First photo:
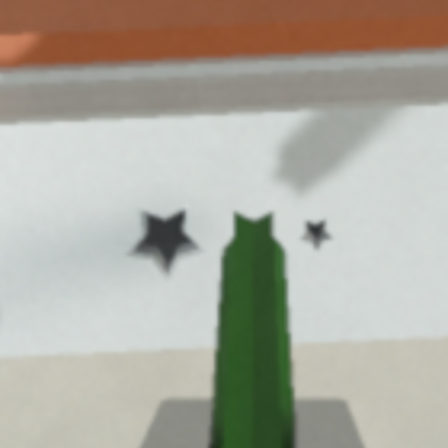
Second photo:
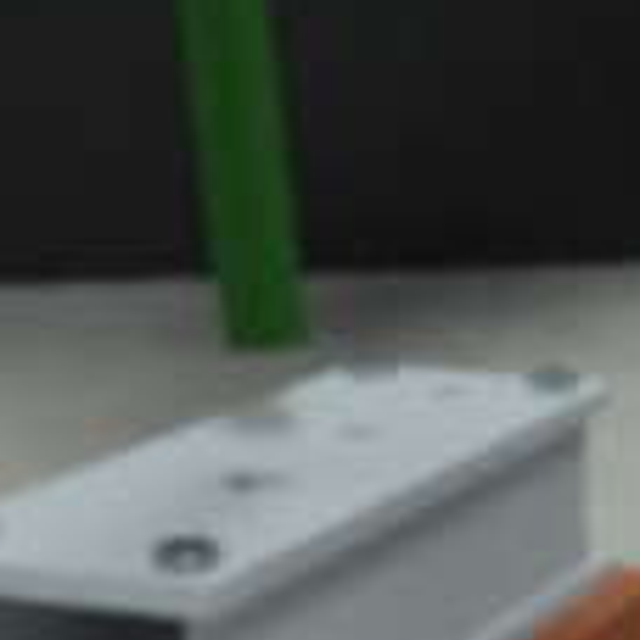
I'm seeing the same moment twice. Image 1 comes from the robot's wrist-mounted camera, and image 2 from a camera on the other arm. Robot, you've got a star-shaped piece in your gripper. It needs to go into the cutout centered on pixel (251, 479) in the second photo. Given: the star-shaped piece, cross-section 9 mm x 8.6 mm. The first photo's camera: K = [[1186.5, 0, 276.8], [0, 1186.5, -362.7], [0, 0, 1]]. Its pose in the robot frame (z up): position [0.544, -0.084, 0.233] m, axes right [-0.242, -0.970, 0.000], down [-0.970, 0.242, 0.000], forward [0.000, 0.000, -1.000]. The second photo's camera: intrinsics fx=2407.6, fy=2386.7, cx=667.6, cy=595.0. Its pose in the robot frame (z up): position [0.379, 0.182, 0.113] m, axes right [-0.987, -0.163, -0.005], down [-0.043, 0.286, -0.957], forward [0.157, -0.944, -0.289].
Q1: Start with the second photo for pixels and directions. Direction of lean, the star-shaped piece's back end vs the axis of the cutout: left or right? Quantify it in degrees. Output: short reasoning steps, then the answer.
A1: Tip at (270, 348)
30 mm back along its center line: (234, 62)
If it were straight, that would be at (255, 61)
The difference has a component of 20.5 px left
At about 9.86 px/mm, that's 20.5 / 9.86 = 2.1 mm
Its back end leans asin(2.1 / 30) = 4° that way, so its tip points right
=> 4 degrees left
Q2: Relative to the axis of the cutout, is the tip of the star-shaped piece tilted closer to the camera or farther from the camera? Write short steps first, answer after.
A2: If it were straight, the star-shaped piece would be seen about 79° from end-on
It's seen about 83° from end-on
Its back end leans 83 - 79 = 4° farther from the camera, so its tip points closer to the camera
=> closer
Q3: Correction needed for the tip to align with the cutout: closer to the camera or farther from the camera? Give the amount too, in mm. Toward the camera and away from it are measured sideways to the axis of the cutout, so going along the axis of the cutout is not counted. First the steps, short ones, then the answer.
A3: The second photo: tip at (270, 348), cutout at (251, 479)
The first photo: tip at (253, 238), cutout at (165, 240)
Let g be the gap along the axis, d the offset away from the second photo's camera, and s the offset to the right in the second photo
s ≈ 2.7 mm
In the second photo it looks 13.9 mm out along the axis: 0.97 g + 0.24 d = 13.9
In the first photo it looks -2.2 mm out along the axis: 0.46 g - 0.61 d + 0.64 s = -2.2
Solving: g = 10.7 mm, d = 14.5 mm
=> 14.5 mm closer
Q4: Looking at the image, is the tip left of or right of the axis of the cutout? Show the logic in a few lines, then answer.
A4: Tip at (270, 348), cutout at (251, 479)
Gap along the axis ≈ 10.7 mm
Pushed straight in, it lands at (275, 446)
Its miss has a component of 26.0 px right
Scale that way ≈ 9.7 px/mm
Offset = 26.0 / 9.7 = 2.7 mm
=> right
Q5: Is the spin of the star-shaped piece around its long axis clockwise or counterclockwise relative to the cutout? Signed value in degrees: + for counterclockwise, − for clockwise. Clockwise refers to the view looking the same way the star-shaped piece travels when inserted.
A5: -3
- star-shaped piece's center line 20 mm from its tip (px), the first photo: (253, 304)
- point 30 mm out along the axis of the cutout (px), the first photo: (142, 361)
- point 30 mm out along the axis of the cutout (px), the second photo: (234, 184)
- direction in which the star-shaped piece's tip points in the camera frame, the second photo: [0.08, 0.97, 0.24]
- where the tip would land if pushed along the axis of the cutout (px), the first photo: (255, 202)
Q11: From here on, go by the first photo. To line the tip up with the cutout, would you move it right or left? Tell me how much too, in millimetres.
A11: 12.8 mm left
